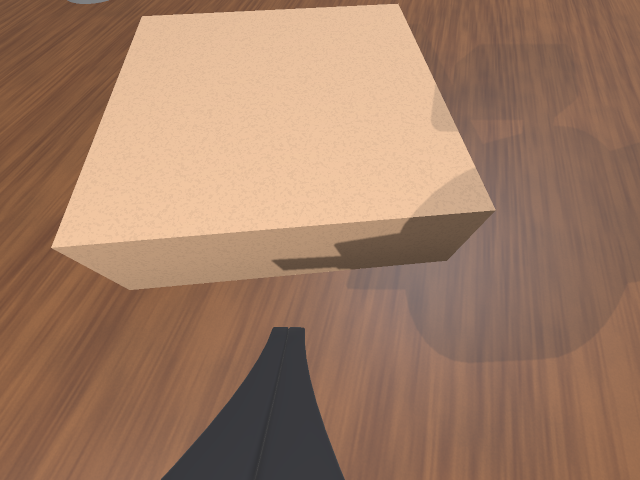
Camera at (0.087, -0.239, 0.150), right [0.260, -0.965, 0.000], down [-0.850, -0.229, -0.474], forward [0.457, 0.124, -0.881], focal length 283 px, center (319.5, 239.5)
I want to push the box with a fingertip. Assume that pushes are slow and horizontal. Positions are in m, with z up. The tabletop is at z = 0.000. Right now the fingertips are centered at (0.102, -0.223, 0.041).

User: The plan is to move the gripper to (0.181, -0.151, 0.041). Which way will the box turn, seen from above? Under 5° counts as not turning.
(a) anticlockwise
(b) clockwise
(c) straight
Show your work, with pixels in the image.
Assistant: The push goes from (289, 332) to (206, 147).
In the image, it goes mostly up.
The center of mass is at (281, 128). Projected to the push's height, it's at (278, 106).
The push's line passes left of the center of mass.
Pushing up, left of the center of mass, turns it clockwise.
Answer: b

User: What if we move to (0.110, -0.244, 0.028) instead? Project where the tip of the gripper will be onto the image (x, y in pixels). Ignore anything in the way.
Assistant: (346, 332)

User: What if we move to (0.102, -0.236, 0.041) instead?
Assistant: (323, 342)

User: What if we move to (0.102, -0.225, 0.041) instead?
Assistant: (295, 334)

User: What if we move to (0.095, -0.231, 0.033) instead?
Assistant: (306, 362)

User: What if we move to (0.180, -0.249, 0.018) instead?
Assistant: (381, 212)

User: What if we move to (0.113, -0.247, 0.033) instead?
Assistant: (356, 325)

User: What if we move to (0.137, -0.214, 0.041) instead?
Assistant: (294, 245)
